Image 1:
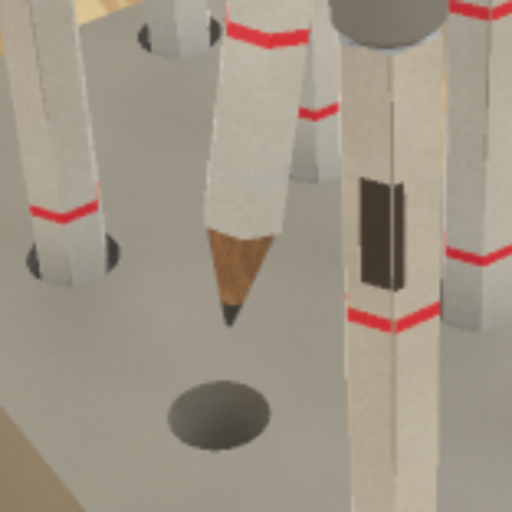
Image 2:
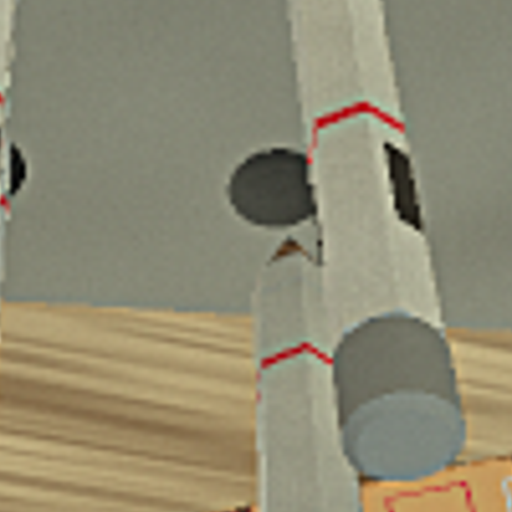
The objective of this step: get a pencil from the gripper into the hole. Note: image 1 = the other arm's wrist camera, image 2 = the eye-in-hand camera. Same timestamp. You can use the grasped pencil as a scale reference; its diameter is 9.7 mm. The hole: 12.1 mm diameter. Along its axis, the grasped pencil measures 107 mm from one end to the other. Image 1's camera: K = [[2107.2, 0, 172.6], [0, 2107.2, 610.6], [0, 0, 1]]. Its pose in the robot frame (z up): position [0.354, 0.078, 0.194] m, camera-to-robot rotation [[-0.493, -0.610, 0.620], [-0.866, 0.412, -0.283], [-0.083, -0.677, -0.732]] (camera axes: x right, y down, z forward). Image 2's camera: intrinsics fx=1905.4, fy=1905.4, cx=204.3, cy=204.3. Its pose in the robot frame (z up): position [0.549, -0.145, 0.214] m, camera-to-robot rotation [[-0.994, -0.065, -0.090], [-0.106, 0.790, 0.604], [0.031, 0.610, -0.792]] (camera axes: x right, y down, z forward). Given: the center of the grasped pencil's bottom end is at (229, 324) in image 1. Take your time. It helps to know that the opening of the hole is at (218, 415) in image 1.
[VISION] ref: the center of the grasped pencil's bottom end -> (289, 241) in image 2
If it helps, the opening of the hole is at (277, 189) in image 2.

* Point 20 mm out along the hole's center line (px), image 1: (206, 280)
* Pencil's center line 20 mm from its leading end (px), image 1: (249, 161)
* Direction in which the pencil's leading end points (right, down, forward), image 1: [-0.09, 0.79, 0.60]
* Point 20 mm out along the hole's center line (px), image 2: (288, 294)
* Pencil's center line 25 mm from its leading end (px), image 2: (297, 341)
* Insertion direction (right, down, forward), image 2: [-0.03, -0.61, 0.79]
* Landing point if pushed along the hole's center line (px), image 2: (282, 174)
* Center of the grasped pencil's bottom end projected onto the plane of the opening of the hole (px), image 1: (236, 409)
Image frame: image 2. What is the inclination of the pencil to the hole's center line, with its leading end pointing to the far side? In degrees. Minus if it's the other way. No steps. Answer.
+14
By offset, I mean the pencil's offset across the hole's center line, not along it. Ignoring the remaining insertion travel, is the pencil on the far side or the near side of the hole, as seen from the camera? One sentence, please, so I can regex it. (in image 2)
It is on the near side.
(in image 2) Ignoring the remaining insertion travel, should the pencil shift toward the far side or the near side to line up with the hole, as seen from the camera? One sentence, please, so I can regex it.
It should shift toward the far side.
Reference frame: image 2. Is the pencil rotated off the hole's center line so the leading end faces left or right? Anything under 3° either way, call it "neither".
neither
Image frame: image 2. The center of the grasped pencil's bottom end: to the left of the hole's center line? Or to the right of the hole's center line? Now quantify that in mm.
0.8 mm right
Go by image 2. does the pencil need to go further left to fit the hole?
yes
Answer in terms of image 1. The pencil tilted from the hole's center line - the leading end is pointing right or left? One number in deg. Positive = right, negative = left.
-11
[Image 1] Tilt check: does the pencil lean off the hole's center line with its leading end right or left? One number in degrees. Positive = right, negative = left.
-11
